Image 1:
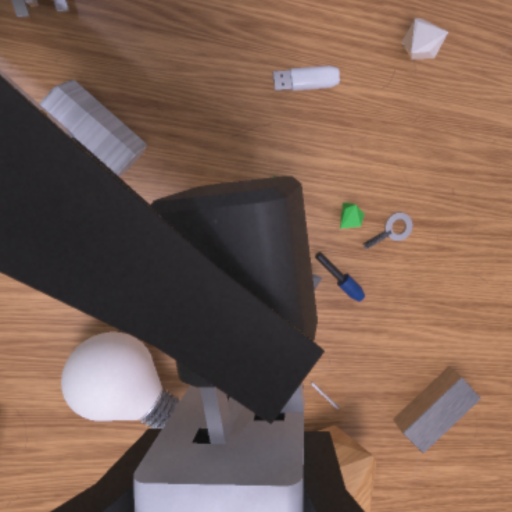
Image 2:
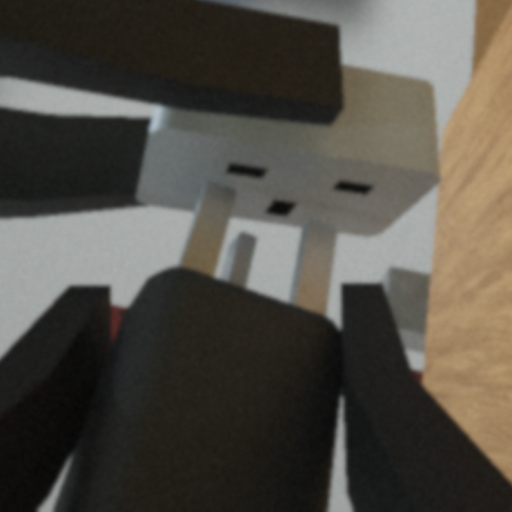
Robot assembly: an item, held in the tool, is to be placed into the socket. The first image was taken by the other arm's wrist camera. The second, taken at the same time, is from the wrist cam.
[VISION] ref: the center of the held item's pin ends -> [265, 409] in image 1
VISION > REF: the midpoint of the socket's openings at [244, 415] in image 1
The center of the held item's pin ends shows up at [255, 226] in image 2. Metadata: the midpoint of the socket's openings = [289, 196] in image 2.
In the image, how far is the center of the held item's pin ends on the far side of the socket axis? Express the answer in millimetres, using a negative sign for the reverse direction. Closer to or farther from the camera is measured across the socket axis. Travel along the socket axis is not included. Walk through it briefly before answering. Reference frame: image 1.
Image 1: leading end at [265, 409], socket at [244, 415]
Image 2: leading end at [255, 226], socket at [289, 196]
Let g be the gap along the axis, d the offset away from image 1's camera, and s the offset to the right in image 1
s ≈ 6.0 mm
In image 1 it looks 1.3 mm out along the axis: 0.89 g + 0.46 d - 0.01 s = 1.3
In image 2 it looks -6.7 mm across the axis (right is positive): 1.0 d - 0.1 s = -6.7
Solving: g = 4.7 mm, d = -6.1 mm
So: -6.1
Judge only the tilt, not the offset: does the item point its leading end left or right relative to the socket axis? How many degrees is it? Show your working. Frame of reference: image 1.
Leading end at [265, 409]
50 mm back along its center line: [238, 241]
If it were straight, that would be at [265, 236]
The difference has a component of 26.2 px left
At about 3.73 px/mm, that's 26.2 / 3.73 = 7.0 mm
Its back end leans asin(7.0 / 50) = 8° that way, so its leading end points right
So: 8° right
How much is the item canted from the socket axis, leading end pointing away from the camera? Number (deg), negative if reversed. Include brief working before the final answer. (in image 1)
If it were straight, the item would be seen about 63° from end-on
It's seen about 55° from end-on
Its back end leans 63 - 55 = 8° closer to the camera, so its leading end points farther from the camera
So: 8
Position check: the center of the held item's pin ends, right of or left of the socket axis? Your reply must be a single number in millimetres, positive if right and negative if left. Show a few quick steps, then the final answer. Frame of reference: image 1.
Leading end at [265, 409], socket at [244, 415]
Gap along the axis ≈ 4.8 mm
Pushed straight in, it lands at [265, 425]
Its miss has a component of 20.5 px right
Scale that way ≈ 3.4 px/mm
Offset = 20.5 / 3.4 = 6.0 mm
So: 6.0
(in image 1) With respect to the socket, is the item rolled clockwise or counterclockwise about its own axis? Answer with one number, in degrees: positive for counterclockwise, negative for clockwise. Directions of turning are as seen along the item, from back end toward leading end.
-7
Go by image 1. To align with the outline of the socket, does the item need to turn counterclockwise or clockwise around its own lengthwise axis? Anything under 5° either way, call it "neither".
Counterclockwise
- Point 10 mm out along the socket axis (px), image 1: [244, 383]
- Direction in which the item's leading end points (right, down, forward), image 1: [0.12, 0.97, 0.22]
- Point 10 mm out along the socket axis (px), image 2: [285, 245]
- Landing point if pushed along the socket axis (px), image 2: [257, 203]
